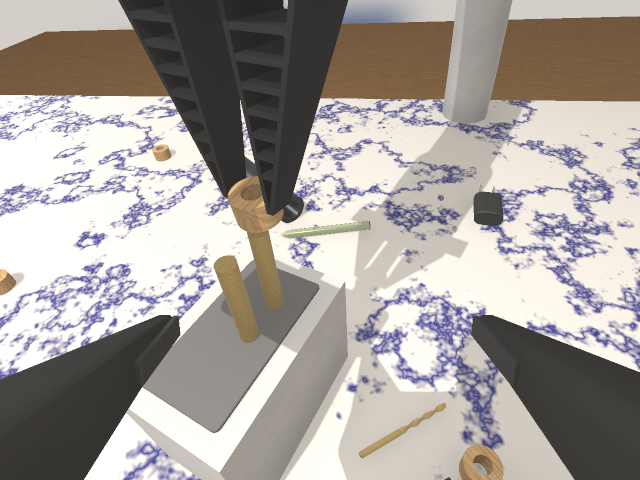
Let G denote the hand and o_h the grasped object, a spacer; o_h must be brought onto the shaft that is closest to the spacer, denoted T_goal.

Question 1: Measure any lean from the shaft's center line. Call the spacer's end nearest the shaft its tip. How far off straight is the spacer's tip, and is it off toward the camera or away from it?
4°, away from the camera
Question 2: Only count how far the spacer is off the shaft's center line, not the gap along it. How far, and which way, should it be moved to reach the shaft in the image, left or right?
2.6 mm left
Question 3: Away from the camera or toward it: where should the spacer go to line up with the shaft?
Away from it
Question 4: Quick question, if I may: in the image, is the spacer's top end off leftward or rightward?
It is off 4° leftward.
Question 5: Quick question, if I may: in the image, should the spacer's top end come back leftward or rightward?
It should come back 4° rightward.
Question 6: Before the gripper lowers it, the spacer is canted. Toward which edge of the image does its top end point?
Left
